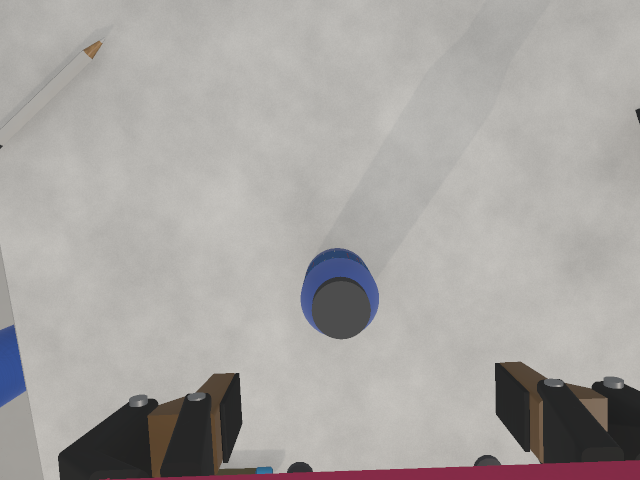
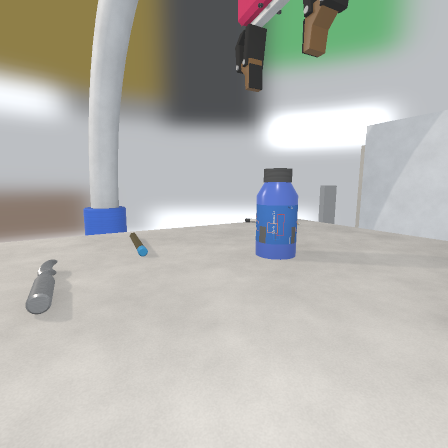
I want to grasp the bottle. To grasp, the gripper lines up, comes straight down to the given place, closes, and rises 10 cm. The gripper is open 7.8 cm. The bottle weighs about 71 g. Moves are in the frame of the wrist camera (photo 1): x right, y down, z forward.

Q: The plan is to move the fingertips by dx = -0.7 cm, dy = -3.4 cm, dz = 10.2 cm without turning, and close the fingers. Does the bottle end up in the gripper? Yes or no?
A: No

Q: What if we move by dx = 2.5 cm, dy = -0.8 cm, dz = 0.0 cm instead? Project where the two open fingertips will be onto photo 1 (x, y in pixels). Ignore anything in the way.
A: (322, 372) and (577, 362)

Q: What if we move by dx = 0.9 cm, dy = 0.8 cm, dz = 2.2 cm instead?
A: (276, 402) and (499, 394)

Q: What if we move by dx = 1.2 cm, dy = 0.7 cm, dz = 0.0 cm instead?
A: (278, 422) and (533, 412)

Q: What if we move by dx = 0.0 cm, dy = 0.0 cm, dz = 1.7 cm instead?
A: (248, 383) and (478, 374)

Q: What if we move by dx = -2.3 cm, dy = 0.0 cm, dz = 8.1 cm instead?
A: (219, 344) and (386, 337)

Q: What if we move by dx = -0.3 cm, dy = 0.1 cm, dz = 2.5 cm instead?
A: (243, 378) and (462, 369)

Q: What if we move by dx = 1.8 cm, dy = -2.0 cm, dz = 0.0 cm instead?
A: (300, 332) and (554, 322)
